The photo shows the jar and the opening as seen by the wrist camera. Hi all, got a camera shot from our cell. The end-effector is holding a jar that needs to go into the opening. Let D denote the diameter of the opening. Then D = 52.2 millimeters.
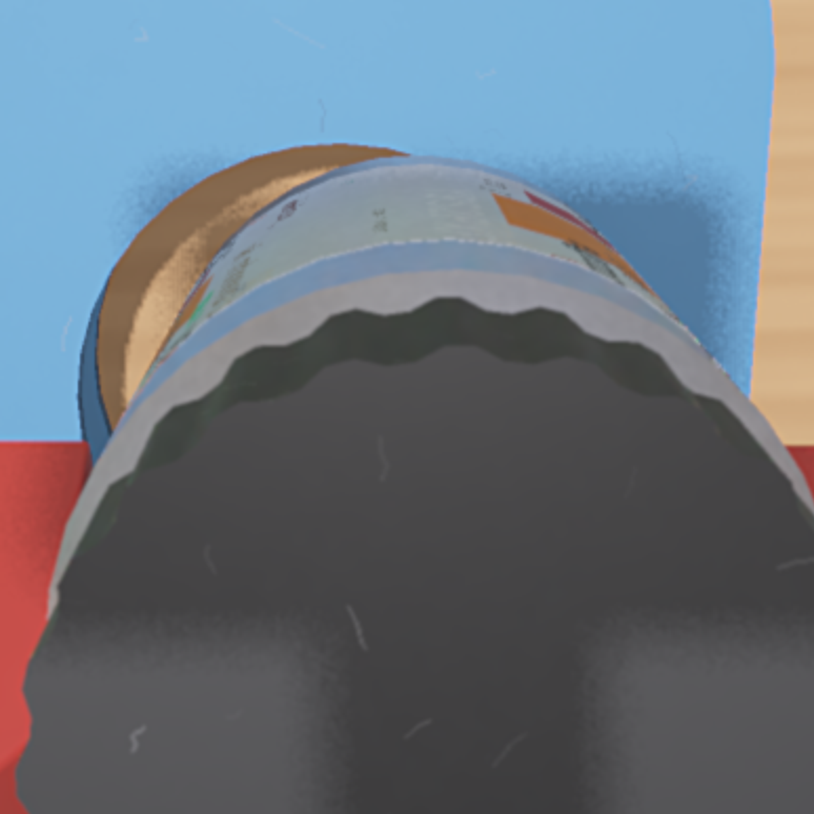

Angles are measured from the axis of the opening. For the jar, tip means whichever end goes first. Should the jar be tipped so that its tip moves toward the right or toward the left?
Its tip should move toward the left.
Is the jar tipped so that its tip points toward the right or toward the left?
Its tip points toward the right.
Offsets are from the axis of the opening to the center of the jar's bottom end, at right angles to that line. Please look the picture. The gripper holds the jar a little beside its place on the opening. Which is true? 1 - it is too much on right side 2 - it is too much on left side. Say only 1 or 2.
1
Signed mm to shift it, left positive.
7.8 mm
